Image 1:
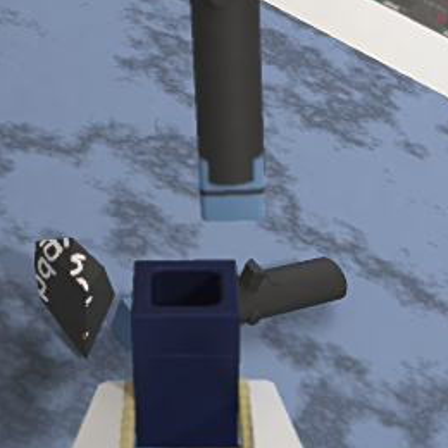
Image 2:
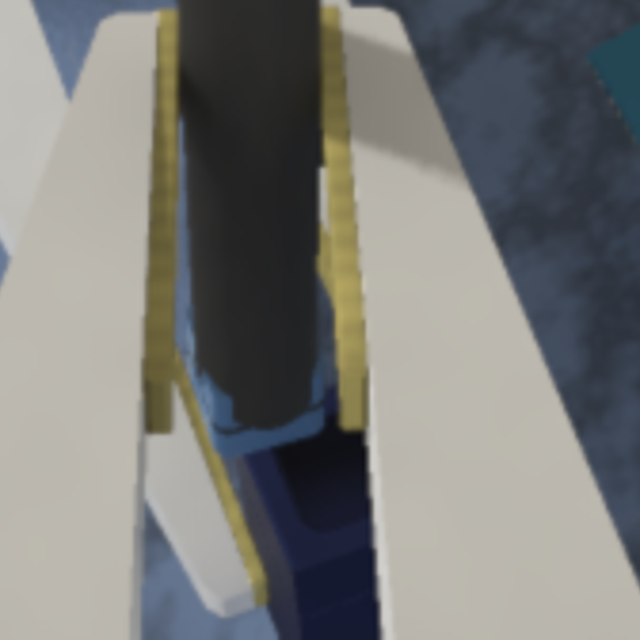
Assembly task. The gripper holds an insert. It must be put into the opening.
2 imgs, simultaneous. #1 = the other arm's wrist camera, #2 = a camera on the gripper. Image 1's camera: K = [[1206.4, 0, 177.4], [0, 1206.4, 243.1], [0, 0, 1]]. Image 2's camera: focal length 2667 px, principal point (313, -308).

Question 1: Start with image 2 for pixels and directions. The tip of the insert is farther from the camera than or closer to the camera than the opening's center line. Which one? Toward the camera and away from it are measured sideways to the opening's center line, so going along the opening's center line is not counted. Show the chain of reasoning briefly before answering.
Image 2: tip at (256, 399), opening at (348, 460)
Image 1: tip at (233, 209), opening at (185, 285)
Let g be the gap along the axis, d the offset away from image 2's camera, and s the offset to the right in image 2
s ≈ -6.6 mm
In image 2 it looks 5.3 mm out along the axis: 0.57 g + 0.82 d + 0.02 s = 5.3
In image 1 it looks 10.5 mm out along the axis: 0.85 g - 0.52 d + 0.12 s = 10.5
Solving: g = 12.2 mm, d = -1.8 mm
=> Closer

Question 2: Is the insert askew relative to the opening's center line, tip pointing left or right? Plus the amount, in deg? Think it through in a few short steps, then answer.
Tip at (256, 399)
30 mm back along its center line: (251, 173)
If it were straight, that would be at (216, 140)
The difference has a component of 30.9 px right
At about 14.34 px/mm, that's 30.9 / 14.34 = 2.2 mm
Its tail end leans asin(2.2 / 30) = 4° that way, so its tip points left
=> 4° left

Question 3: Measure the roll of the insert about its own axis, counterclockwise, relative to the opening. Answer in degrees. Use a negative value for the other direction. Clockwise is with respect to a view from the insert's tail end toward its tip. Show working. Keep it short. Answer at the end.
Across its tip, its midline runs from (204, 414) to (308, 384)
Matched to the opening, that would run from (205, 416) to (307, 382)
So it's rolled about 3° clockwise
=> -3

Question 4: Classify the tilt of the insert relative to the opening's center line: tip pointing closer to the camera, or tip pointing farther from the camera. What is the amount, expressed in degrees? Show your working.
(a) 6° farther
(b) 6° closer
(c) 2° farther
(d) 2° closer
Tip at (256, 399)
30 mm back along its center line: (251, 173)
If it were straight, that would be at (216, 140)
The difference has a component of 35.5 px closer to the camera
At about 10.89 px/mm, that's 35.5 / 10.89 = 3.3 mm
Its tail end leans asin(3.3 / 30) = 6° that way, so its tip points farther from the camera
=> a

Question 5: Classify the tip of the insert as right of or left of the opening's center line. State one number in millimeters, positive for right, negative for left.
-6.6

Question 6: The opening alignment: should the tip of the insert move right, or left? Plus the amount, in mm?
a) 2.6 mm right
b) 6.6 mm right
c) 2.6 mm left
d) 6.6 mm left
b

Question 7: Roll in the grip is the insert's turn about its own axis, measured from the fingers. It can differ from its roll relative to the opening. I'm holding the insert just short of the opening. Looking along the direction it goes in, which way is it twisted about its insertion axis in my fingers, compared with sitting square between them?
Counterclockwise

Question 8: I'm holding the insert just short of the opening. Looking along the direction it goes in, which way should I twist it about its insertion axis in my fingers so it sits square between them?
Clockwise

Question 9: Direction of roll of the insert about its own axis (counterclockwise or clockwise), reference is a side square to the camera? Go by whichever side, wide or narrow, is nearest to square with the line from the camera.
Counterclockwise
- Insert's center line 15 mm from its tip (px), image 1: (229, 106)
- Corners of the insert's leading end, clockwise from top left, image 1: (204, 200), (262, 198), (263, 220), (202, 222)
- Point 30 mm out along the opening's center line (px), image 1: (183, 93)
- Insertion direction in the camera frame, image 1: [0.01, 0.87, 0.50]
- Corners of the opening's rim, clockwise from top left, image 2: (269, 432), (383, 391), (429, 488), (311, 531)
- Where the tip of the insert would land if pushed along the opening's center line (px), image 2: (270, 491)
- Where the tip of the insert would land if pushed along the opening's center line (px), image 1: (232, 284)

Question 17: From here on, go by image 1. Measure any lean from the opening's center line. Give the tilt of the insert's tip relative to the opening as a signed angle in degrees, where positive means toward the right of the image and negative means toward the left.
+3°

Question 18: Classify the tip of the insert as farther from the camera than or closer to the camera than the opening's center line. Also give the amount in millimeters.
0.4 mm farther

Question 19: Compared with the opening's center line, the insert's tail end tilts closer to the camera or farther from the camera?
Farther

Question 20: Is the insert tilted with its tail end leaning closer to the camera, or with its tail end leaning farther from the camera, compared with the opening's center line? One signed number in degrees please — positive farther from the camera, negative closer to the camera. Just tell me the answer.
+7
